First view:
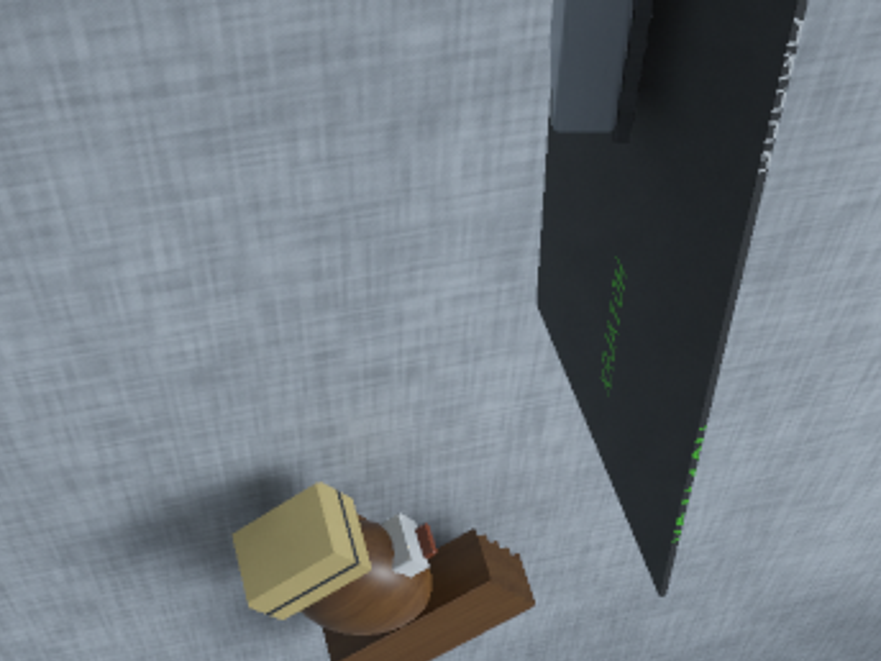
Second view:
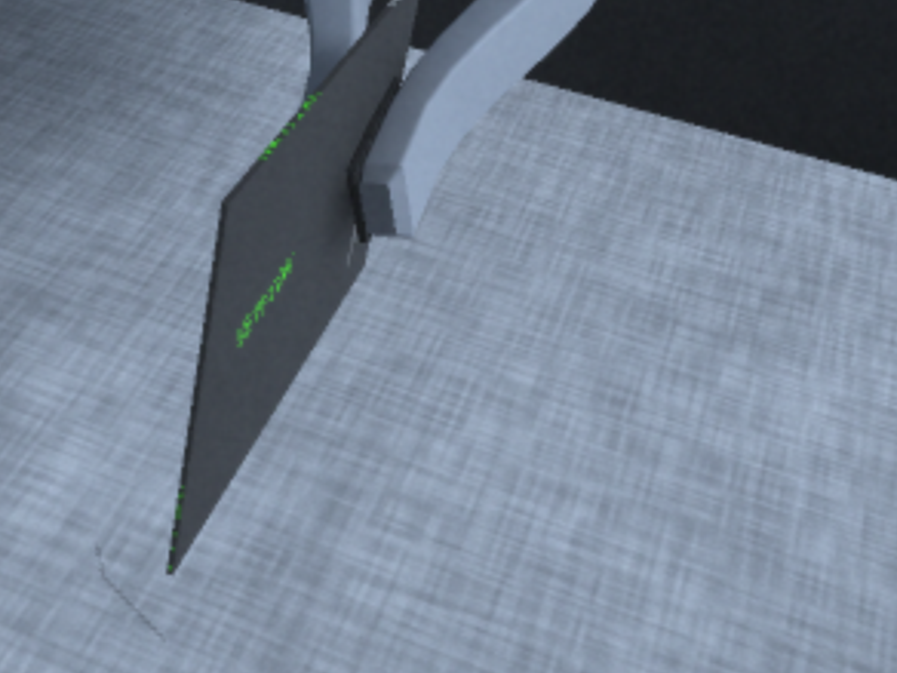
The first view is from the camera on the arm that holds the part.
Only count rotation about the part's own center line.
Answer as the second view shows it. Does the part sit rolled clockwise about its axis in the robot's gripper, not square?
yes
